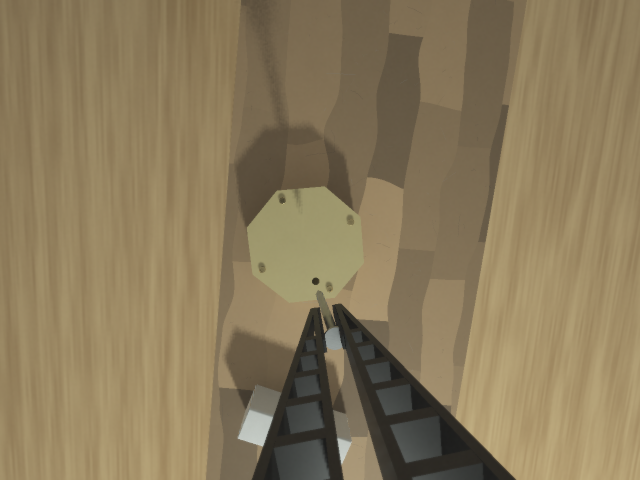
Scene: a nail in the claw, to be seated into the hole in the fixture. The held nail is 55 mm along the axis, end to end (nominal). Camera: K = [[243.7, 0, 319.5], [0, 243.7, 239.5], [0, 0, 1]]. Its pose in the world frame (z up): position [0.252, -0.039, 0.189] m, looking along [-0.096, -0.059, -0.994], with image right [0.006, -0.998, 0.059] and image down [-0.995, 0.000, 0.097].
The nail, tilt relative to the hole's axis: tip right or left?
Left

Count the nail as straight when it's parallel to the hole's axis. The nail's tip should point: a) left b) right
b

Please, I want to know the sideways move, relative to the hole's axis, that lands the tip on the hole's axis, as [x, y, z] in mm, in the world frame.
[-0.1, 0.4, 0.0]

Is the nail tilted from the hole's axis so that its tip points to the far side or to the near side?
Near side

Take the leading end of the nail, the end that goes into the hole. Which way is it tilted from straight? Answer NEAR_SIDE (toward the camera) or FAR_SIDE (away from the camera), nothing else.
NEAR_SIDE

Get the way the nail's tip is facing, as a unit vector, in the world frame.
[0.05, 0.08, -1.00]

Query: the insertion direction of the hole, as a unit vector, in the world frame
[0.00, 0.00, -1.00]

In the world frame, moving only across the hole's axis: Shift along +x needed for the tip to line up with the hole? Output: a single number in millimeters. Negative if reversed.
-0.1

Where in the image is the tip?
[317, 290]

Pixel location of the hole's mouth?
[315, 281]

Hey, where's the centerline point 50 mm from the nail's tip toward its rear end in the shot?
[333, 332]

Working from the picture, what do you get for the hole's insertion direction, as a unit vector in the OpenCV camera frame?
[-0.06, -0.10, 0.99]

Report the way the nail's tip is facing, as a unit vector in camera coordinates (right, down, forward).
[-0.14, -0.14, 0.98]

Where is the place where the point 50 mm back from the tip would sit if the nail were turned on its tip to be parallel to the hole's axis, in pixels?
[324, 327]

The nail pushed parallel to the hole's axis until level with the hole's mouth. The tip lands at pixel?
[316, 281]

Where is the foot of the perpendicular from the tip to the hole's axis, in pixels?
[317, 290]
